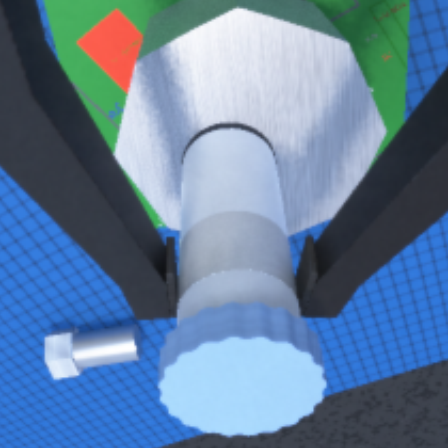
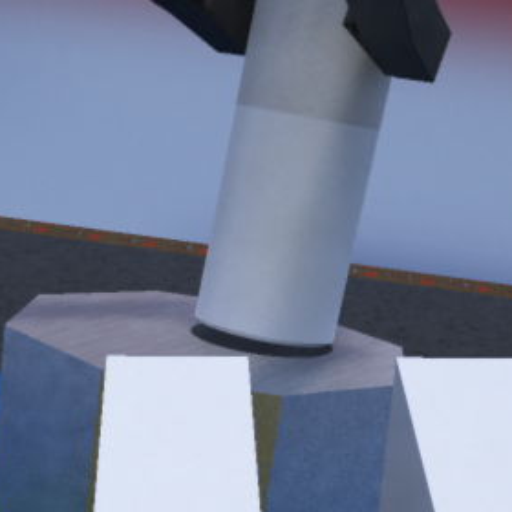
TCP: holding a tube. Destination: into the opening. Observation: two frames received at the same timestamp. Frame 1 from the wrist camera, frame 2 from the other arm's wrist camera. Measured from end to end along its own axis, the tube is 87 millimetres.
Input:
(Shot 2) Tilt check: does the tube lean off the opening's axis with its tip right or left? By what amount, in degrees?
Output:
Left, 3 degrees

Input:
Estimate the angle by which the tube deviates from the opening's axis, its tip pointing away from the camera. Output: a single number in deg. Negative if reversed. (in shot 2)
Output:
-4

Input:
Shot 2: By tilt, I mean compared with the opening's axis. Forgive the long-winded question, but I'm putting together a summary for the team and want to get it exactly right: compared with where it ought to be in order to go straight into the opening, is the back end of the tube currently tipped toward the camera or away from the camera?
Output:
Away
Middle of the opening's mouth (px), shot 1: [228, 164]
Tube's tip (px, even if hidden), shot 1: [228, 166]
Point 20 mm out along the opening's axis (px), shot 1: [232, 194]
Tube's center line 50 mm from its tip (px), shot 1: [235, 272]
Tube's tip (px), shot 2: [262, 332]
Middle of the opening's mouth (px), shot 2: [261, 338]
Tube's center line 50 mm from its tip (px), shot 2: [314, 82]
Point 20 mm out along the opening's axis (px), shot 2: [276, 241]
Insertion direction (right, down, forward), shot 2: [-0.11, 0.94, 0.33]
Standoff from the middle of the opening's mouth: 1 mm
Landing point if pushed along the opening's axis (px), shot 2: [261, 338]
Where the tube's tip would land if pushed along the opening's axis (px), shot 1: [228, 164]

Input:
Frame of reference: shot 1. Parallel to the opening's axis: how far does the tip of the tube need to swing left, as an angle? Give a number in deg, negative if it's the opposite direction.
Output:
1

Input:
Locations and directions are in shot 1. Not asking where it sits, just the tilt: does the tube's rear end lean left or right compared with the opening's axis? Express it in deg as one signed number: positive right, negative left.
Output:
-1
